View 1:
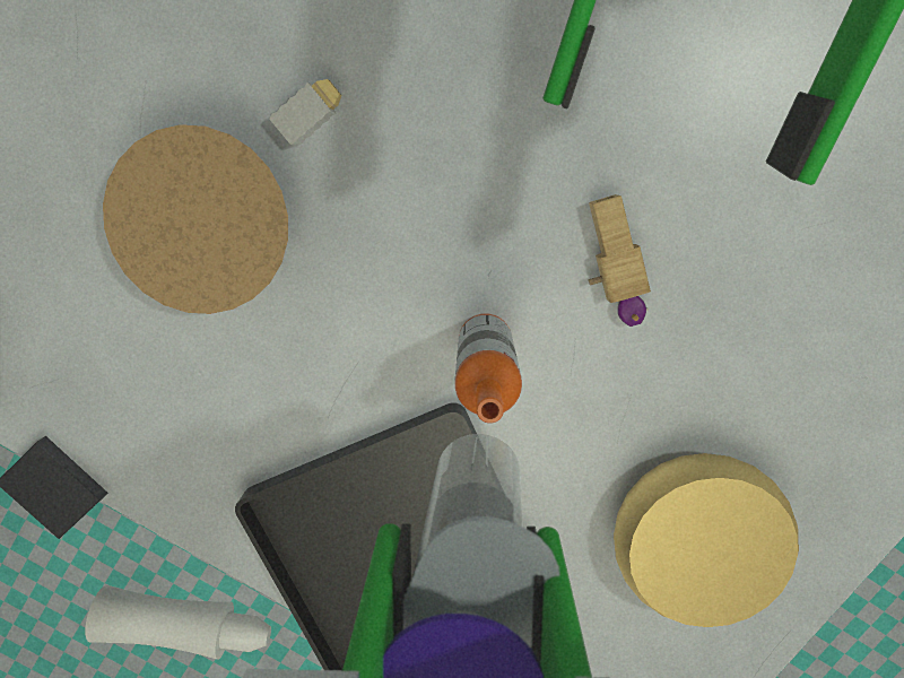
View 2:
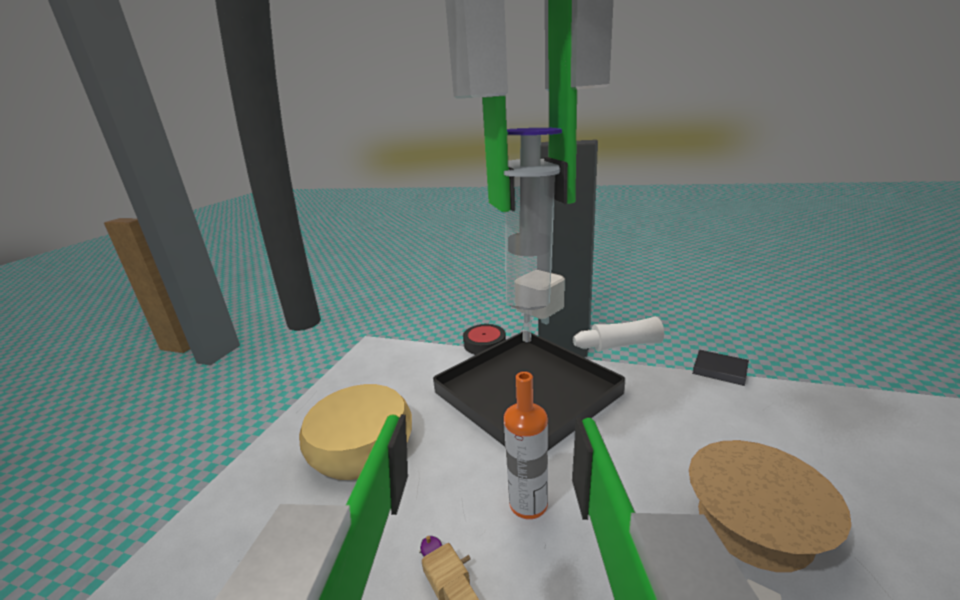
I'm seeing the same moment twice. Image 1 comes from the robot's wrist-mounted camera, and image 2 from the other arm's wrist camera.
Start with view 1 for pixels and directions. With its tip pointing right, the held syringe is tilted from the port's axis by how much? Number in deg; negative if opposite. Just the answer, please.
2.5

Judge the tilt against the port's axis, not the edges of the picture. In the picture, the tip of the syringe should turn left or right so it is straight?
left

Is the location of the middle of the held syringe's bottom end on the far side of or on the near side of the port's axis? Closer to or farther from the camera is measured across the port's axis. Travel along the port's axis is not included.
far side

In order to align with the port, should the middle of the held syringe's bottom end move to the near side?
yes

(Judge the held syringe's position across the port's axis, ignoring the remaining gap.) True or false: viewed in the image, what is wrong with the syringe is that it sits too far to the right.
False

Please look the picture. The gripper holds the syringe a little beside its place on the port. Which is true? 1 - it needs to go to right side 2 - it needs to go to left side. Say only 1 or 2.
1
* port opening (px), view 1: (490, 410)
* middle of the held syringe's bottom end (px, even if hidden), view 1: (481, 440)
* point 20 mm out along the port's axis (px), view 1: (491, 433)
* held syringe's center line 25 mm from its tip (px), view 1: (478, 475)
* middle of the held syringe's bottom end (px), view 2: (527, 340)
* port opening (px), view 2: (524, 376)
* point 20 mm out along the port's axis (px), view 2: (523, 345)
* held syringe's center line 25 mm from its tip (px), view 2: (527, 297)
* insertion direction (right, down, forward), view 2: [0.07, 0.90, 0.42]
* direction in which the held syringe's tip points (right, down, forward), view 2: [0.03, 0.91, 0.41]
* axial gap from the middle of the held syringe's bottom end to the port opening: 21.3 mm
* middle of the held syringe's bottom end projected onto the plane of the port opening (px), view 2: (528, 373)
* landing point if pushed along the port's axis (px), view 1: (480, 416)
